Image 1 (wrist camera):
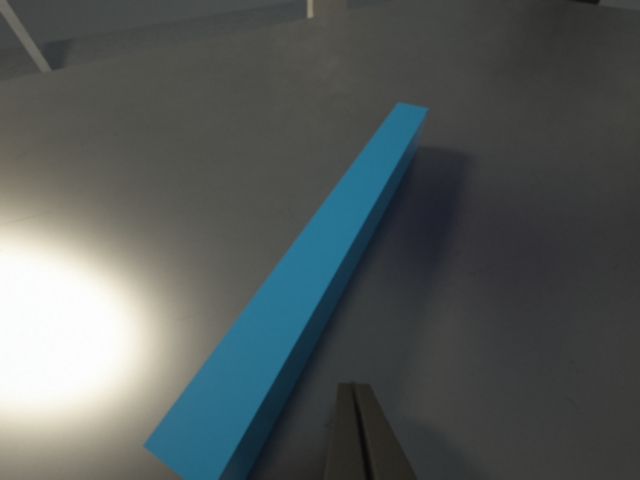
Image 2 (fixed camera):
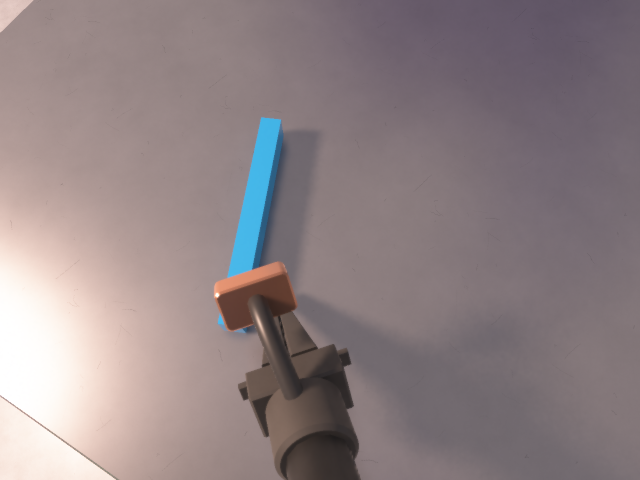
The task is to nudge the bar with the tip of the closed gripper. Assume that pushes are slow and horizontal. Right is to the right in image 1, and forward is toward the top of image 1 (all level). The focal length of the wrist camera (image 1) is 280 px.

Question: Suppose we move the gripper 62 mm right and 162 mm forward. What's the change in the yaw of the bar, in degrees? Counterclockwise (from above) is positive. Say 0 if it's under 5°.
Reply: 0

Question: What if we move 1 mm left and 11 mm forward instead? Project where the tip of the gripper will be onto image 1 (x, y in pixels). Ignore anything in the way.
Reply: (347, 358)

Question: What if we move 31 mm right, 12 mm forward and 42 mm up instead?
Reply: (491, 297)
